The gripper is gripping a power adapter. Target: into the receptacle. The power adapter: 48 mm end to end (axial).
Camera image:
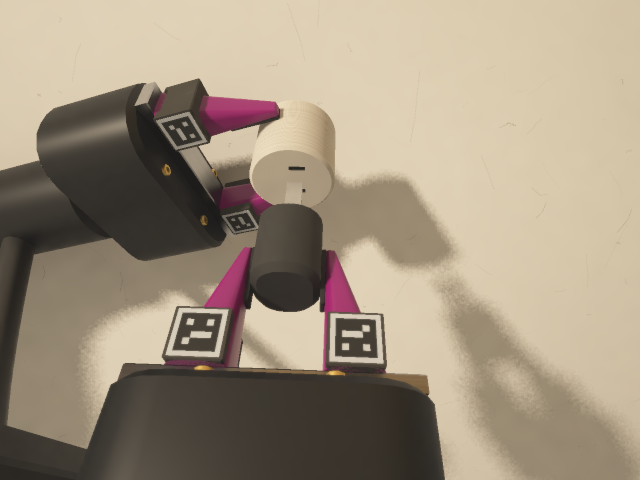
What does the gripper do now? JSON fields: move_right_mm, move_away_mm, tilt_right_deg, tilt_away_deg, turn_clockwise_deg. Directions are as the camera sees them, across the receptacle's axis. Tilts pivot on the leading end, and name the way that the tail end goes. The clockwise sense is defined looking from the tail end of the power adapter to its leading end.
{"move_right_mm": 0.0, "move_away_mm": 0.0, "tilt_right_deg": 0, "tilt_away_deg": 0, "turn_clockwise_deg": 0}
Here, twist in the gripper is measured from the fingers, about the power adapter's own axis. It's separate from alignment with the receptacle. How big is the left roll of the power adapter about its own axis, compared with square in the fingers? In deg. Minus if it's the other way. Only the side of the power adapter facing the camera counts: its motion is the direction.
0.0
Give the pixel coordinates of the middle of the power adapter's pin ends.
(295, 194)
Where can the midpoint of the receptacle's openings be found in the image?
(297, 179)
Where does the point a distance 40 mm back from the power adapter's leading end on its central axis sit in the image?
(287, 274)
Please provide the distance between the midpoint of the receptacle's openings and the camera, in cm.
17.4 cm
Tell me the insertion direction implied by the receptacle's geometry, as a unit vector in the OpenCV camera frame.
[0.03, -0.79, 0.62]
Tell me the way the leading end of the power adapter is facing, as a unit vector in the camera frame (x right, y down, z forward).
[0.03, -0.79, 0.62]
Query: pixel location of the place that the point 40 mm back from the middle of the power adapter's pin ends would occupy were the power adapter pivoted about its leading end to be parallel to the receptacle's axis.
(287, 274)
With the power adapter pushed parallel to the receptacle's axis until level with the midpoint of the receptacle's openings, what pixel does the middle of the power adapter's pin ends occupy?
(297, 179)
